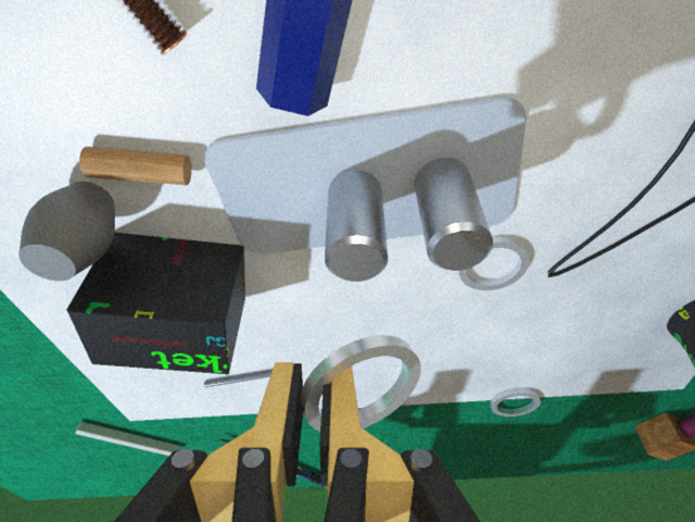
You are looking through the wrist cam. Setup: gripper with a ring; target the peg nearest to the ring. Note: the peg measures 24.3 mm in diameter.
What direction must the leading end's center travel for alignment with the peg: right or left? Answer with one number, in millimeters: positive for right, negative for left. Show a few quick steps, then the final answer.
Leading end at x=359, y=380, peg at x=356, y=263
Gap along the axis ≈ 50.7 mm
Pushed straight on, it lands at x=356, y=259
Its miss has a component of 0.4 px right
Scale that way ≈ 2.67 px/mm
Offset = 0.4 / 2.67 = 0.1 mm
So: -0.1
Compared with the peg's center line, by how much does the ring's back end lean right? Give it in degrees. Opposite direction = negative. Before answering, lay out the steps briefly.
Leading end at x=359, y=380
10 mm back along its center line: x=373, y=408
If it were straight, that would be at x=360, y=413
The difference has a component of 13.9 px right
At about 3.63 px/mm, that's 13.9 / 3.63 = 3.8 mm
Its back end leans asin(3.8 / 10) = 22° that way, so its leading end points left
So: 22
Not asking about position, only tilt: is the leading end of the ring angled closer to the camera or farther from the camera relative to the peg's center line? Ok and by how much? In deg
6 degrees farther
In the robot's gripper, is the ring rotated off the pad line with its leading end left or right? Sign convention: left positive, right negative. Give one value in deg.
22
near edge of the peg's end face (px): x=355, y=243
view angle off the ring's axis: 56 degrees
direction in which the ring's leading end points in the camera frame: [-0.38, -0.56, 0.74]
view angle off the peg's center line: 45 degrees
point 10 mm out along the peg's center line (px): x=356, y=282
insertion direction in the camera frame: [0.00, -0.70, 0.72]
